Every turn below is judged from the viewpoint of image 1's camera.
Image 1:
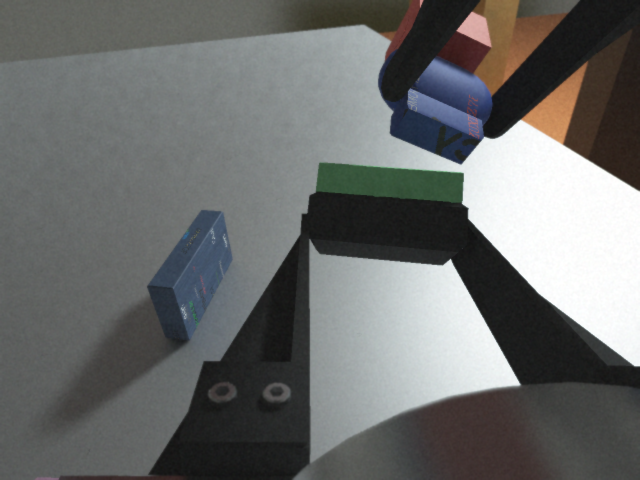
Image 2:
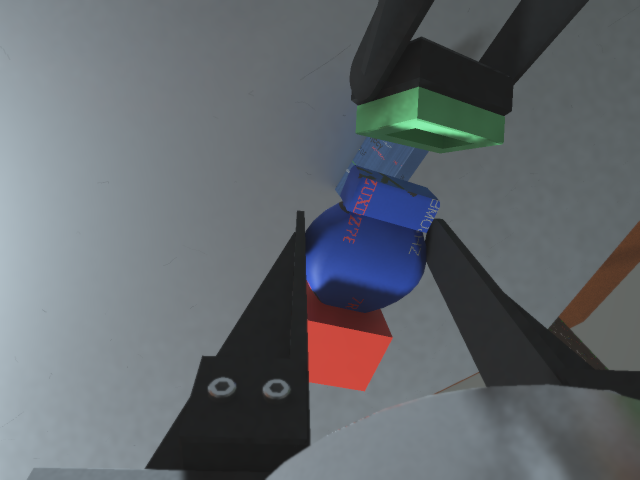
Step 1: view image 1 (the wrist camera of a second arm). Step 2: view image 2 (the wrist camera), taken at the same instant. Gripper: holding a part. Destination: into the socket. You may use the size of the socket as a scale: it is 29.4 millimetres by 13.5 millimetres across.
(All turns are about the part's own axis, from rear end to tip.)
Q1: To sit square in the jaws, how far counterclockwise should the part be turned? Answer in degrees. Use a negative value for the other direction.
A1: -6
